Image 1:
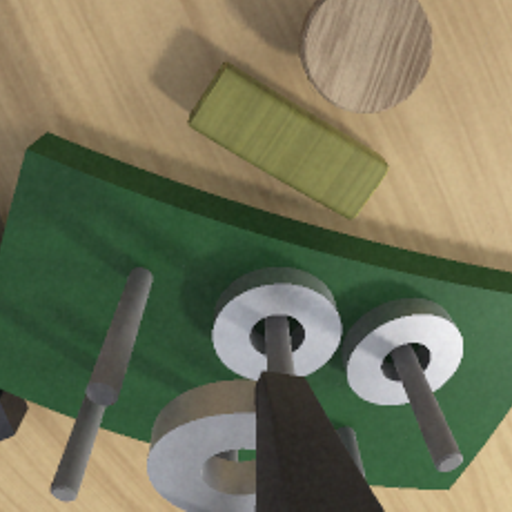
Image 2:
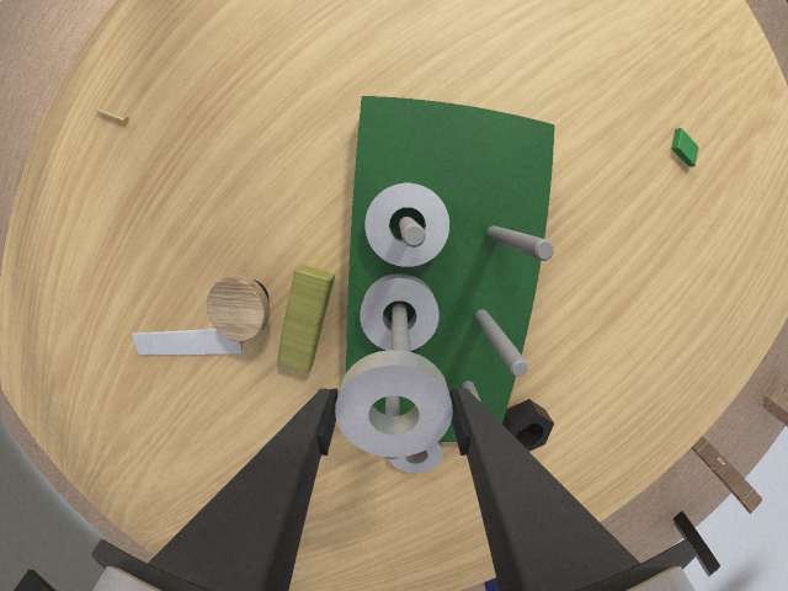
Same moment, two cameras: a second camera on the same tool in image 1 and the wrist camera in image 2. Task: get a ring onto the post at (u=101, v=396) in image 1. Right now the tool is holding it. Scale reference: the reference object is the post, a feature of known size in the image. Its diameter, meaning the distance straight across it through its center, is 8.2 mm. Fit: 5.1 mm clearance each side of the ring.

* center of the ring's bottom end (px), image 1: (240, 439)
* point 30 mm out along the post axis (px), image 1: (72, 481)
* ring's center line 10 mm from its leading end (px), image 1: (241, 466)
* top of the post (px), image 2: (392, 454)
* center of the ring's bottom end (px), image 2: (393, 397)
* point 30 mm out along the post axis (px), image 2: (391, 505)
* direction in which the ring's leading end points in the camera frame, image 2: [0.00, -0.27, 0.96]
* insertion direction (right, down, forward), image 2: [0.00, -0.29, 0.96]
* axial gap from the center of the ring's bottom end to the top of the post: 2.9 mm
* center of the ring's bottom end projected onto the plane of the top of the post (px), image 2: (393, 393)
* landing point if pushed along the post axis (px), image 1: (240, 431)
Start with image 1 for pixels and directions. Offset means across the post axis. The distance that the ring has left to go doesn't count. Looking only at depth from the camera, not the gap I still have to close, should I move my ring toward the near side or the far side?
Toward the near side.
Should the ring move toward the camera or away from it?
toward
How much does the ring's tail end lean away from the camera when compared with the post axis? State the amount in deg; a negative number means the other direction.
0
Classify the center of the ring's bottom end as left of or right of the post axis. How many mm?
35.3 mm right
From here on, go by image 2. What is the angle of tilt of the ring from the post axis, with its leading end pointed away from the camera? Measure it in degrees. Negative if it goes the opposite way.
1
